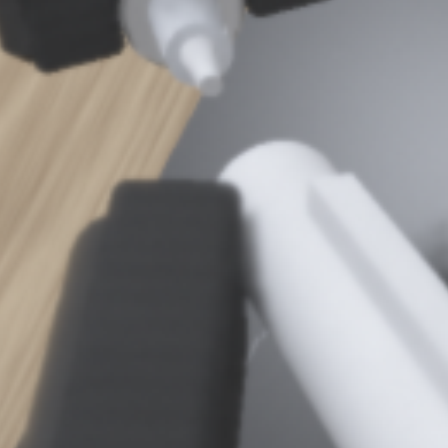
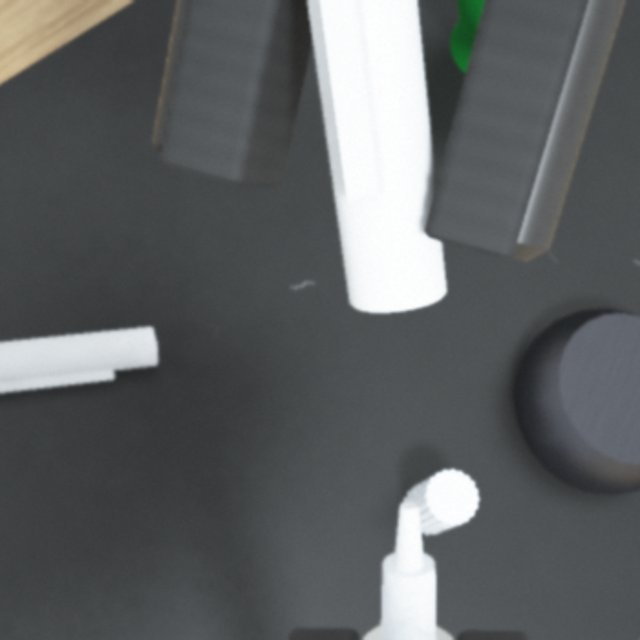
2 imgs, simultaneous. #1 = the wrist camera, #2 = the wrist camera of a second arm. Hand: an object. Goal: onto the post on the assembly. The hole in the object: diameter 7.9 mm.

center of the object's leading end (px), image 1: [274, 204]
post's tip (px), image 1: [211, 86]
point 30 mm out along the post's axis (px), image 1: [269, 243]
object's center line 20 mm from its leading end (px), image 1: [366, 337]
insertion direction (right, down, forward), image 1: [-0.15, -0.25, 0.96]
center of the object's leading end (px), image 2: [398, 298]
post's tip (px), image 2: [409, 505]
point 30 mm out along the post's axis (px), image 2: [410, 247]
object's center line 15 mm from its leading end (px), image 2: [380, 151]
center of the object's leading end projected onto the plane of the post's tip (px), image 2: [398, 505]
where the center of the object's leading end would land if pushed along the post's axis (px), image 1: [225, 82]
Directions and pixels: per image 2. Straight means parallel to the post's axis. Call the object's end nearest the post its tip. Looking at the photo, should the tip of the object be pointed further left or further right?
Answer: It should be pointed further left.
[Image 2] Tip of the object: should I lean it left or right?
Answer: Left.
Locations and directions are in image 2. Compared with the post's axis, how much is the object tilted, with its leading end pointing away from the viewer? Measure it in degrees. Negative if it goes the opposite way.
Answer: -1
